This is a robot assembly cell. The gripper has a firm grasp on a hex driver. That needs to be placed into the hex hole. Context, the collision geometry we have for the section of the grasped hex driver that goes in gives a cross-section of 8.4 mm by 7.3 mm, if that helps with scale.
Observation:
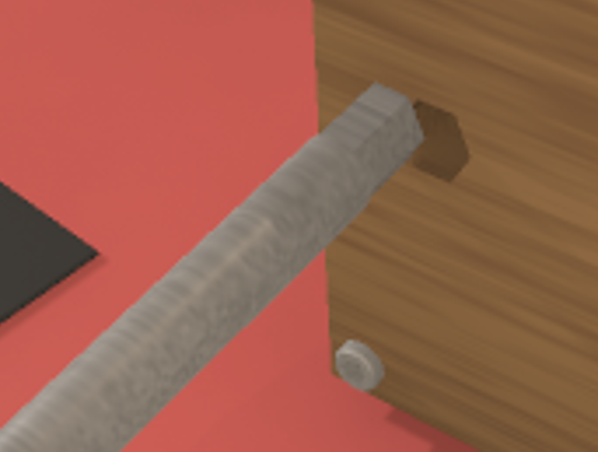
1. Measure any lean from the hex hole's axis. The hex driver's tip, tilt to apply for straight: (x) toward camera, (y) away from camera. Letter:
y
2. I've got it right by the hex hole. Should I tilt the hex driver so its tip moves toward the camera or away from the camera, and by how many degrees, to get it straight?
Tip away from the camera, 2°
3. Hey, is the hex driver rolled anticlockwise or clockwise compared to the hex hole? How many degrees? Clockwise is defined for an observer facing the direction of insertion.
2 degrees clockwise
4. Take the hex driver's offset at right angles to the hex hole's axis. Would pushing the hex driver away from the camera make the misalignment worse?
Yes
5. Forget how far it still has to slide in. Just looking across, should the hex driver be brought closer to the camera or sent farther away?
closer
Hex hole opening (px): [434, 142]
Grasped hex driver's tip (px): [394, 119]
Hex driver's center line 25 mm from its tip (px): [245, 263]
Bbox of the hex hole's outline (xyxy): [400, 101, 469, 181]
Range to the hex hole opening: 13.1 cm
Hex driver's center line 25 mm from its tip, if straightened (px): [248, 261]
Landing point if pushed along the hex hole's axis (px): [395, 118]
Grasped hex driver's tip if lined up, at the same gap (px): [433, 143]
